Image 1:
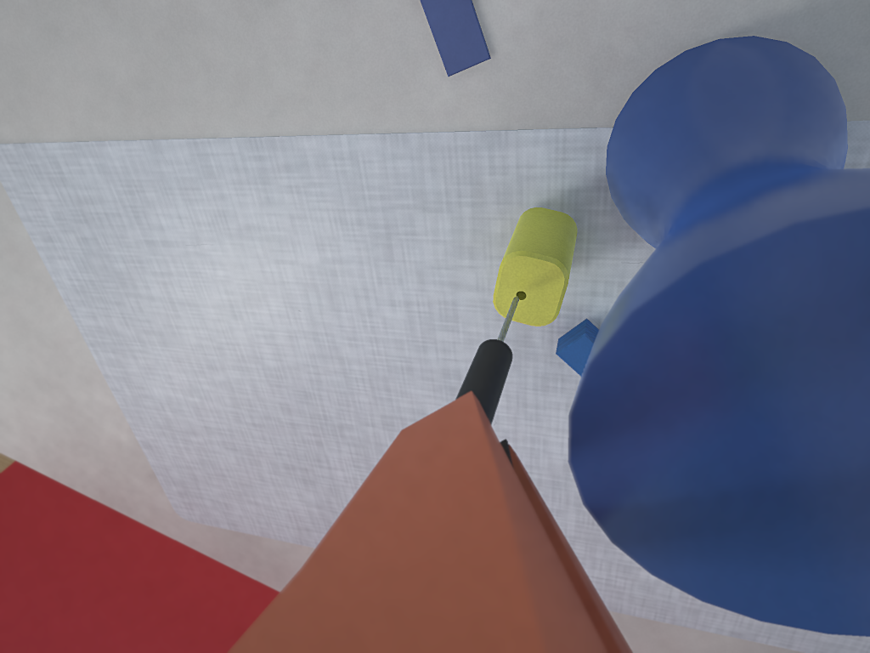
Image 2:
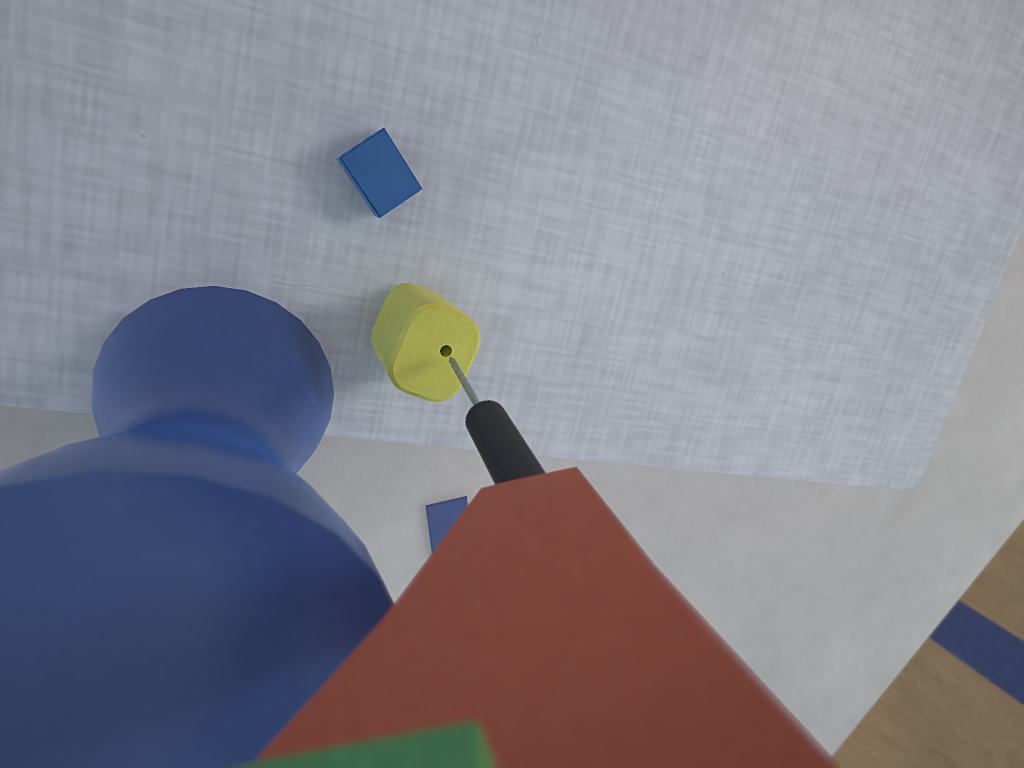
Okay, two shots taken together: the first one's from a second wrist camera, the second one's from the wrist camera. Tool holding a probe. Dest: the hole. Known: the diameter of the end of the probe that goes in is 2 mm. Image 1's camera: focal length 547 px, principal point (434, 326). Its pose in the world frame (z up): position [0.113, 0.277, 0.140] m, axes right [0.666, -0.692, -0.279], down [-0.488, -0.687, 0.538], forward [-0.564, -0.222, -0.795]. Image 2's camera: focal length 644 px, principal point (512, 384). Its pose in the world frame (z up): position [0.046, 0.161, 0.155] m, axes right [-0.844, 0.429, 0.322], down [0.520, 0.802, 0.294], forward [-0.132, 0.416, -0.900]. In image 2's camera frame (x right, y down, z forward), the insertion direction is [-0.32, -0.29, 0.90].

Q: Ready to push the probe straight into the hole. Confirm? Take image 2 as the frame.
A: Not yet. Swing the probe's tail end 6° toward the top of the picture, pivoting on its tip. Shift the probe 0.6 mm to the left and 1.3 mm toward the top of the picture. Then slide it straight in.
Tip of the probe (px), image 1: (517, 296)
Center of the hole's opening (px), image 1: (521, 295)
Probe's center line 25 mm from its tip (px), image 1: (504, 329)
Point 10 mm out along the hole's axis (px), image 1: (516, 310)
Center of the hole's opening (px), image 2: (446, 351)
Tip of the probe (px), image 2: (450, 357)
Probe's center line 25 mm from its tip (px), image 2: (470, 392)
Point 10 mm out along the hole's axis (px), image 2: (454, 360)
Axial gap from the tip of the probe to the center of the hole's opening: 2.5 mm
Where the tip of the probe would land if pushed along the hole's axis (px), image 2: (448, 355)
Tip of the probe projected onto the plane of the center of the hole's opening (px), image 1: (518, 292)
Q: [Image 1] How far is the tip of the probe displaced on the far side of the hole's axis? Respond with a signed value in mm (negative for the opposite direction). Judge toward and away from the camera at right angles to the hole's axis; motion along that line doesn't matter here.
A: -0.8
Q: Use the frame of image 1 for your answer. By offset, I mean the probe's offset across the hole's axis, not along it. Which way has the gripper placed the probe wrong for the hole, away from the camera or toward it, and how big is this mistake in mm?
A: Toward the camera, 0.8 mm.
